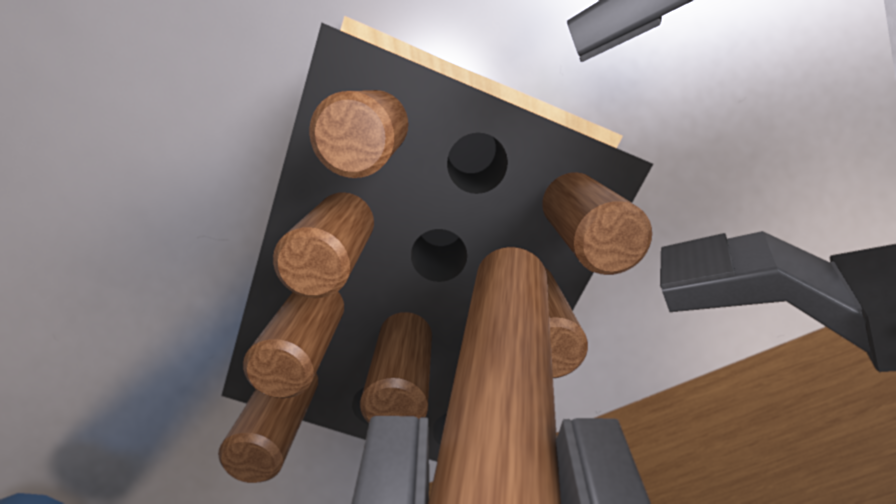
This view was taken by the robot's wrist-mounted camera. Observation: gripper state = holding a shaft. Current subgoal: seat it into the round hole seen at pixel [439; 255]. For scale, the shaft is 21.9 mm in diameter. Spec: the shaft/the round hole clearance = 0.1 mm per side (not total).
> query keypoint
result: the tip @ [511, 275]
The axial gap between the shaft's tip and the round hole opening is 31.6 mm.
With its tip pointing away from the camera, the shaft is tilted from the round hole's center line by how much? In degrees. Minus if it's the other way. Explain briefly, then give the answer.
Tip at [511, 275]
50 mm back along its center line: [503, 388]
If it were straight, that would be at [543, 366]
The difference has a component of 19.3 px further from the camera
At about 3.85 px/mm, that's 19.3 / 3.85 = 5.0 mm
Its rear end leans asin(5.0 / 50) = 6° that way, so its tip points nearer to the camera
Answer: -6

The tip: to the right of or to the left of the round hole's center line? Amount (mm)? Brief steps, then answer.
Tip at [511, 275], round hole at [439, 255]
Gap along the axis ≈ 31.6 mm
Pushed straight in, it lands at [500, 243]
Its miss has a component of 62.6 px to the right
Scale that way ≈ 2.58 px/mm
Offset = 62.6 / 2.58 = 24.3 mm
Answer: 24.3 mm right

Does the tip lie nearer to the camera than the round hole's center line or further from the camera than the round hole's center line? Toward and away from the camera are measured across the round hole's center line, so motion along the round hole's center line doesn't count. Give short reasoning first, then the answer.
Tip at [511, 275], round hole at [439, 255]
Gap along the axis ≈ 31.6 mm
Pushed straight in, it lands at [500, 243]
Its miss has a component of 4.1 px nearer to the camera
Scale that way ≈ 2.42 px/mm
Offset = 4.1 / 2.42 = 1.7 mm
Answer: Nearer

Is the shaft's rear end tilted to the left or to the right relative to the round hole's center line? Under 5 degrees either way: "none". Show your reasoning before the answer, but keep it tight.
Tip at [511, 275]
50 mm back along its center line: [503, 388]
If it were straight, that would be at [543, 366]
The difference has a component of 41.7 px to the left
At about 4.61 px/mm, that's 41.7 / 4.61 = 9.0 mm
Its rear end leans asin(9.0 / 50) = 10° that way, so its tip points to the right
Answer: Left

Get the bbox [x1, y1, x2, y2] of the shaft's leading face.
[483, 250, 539, 298]

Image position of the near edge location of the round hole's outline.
[434, 229]

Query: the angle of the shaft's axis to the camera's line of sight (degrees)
30

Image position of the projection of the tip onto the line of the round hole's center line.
[437, 290]
